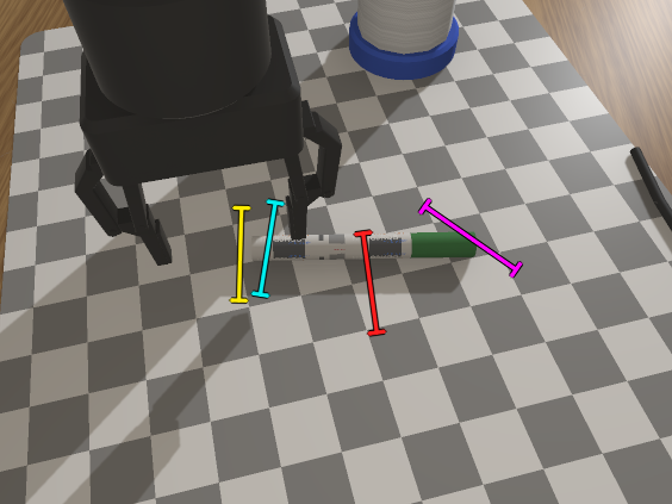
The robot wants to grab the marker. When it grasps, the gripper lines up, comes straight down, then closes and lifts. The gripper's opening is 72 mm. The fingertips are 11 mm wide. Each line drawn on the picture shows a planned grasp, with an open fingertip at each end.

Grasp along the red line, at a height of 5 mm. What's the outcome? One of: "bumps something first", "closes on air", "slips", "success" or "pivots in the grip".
success
